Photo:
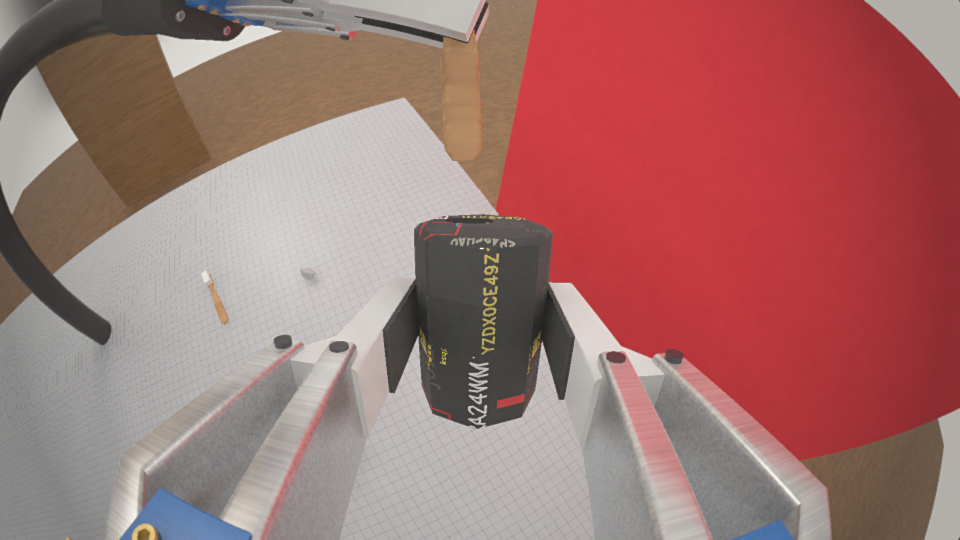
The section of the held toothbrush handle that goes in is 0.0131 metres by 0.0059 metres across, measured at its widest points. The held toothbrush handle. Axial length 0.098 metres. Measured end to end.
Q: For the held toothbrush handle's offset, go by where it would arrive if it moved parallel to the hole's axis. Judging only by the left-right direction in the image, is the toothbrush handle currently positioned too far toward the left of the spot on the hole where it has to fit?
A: Yes
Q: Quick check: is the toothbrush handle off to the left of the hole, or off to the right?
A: It's off to the left.
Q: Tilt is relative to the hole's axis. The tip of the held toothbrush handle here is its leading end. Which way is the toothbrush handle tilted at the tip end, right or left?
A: Right
